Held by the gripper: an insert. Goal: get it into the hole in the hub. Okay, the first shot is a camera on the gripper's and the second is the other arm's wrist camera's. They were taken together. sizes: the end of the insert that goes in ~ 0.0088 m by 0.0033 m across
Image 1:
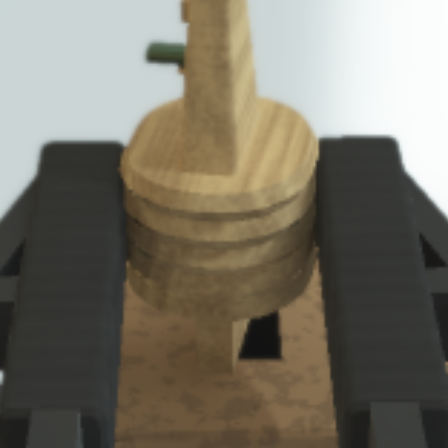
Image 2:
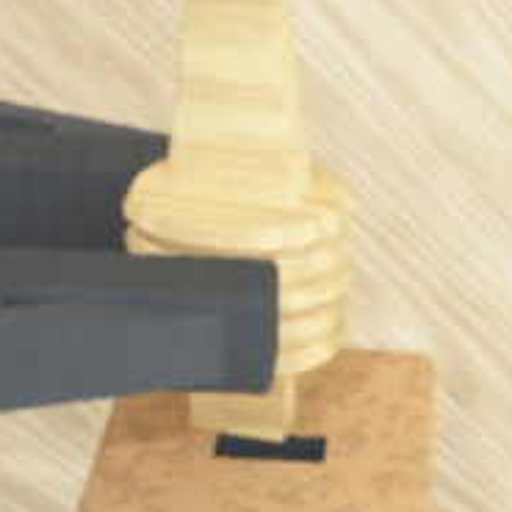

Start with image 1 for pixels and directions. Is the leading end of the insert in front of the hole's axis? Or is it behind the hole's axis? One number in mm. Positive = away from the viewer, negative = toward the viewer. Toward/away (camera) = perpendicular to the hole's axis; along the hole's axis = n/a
-2.9
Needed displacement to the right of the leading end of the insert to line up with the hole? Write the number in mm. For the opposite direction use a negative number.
3.1
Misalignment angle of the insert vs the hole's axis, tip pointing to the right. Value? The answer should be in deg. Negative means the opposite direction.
0
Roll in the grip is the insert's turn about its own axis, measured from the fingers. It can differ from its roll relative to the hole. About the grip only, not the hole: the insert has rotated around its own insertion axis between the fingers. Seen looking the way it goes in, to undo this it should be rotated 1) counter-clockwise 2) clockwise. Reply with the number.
1
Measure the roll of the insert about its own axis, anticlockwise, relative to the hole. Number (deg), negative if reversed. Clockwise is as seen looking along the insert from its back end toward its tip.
-12
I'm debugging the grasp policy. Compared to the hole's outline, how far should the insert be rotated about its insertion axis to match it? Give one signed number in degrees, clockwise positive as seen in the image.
-12°
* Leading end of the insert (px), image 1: (224, 345)
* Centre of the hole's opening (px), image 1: (256, 328)
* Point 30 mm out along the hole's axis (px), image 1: (254, 49)
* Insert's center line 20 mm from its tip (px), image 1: (220, 165)
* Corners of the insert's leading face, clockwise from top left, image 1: (216, 317), (248, 321), (232, 374), (198, 370)
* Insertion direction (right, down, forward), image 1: [0.01, 0.84, 0.55]
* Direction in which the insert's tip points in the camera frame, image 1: [0.01, 0.84, 0.55]
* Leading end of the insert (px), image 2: (242, 425)
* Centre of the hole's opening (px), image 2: (270, 447)
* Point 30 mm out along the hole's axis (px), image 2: (269, 112)
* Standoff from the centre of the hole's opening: 0.2 mm
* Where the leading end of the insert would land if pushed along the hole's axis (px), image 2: (242, 427)
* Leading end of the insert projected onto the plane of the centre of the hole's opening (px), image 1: (224, 346)
